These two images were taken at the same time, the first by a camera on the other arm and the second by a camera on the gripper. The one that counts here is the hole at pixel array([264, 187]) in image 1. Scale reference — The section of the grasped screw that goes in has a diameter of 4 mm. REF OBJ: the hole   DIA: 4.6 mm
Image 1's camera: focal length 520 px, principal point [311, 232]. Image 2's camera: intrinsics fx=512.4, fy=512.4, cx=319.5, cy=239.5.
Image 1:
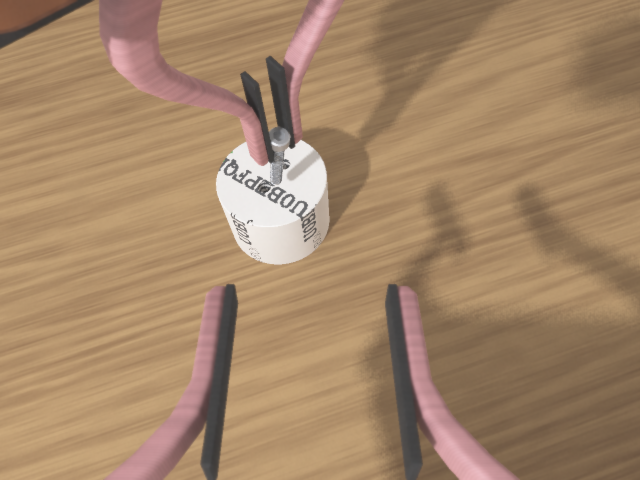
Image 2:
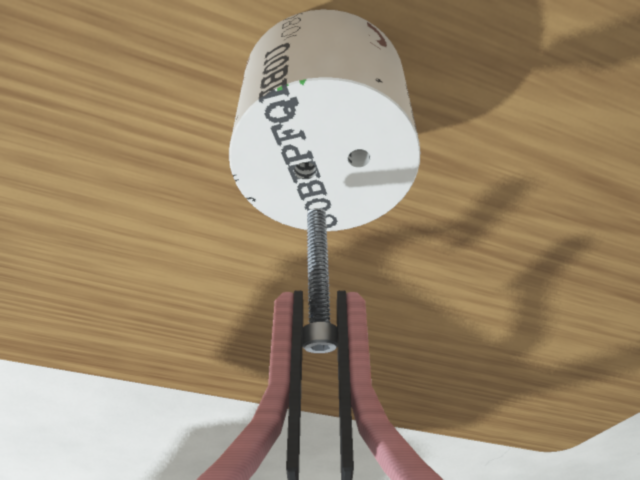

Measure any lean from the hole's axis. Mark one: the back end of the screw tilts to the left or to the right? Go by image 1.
right
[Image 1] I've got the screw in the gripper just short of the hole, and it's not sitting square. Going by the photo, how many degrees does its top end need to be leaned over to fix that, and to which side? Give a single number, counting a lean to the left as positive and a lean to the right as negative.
7°
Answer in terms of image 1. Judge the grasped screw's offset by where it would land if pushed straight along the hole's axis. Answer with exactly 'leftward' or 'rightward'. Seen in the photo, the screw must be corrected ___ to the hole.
leftward
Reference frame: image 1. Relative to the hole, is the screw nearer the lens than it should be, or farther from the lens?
Nearer
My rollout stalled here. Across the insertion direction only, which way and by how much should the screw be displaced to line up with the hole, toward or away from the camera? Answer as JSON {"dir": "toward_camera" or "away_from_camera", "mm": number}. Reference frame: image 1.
{"dir": "away_from_camera", "mm": 3.4}
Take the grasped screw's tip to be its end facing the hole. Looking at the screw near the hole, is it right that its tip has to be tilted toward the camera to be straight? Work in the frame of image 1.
Yes
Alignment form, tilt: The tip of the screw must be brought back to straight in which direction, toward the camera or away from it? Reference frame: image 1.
The tip must be brought back 10° toward the camera.
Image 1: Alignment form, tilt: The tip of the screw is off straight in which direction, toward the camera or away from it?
The tip is off straight by 10° away from the camera.
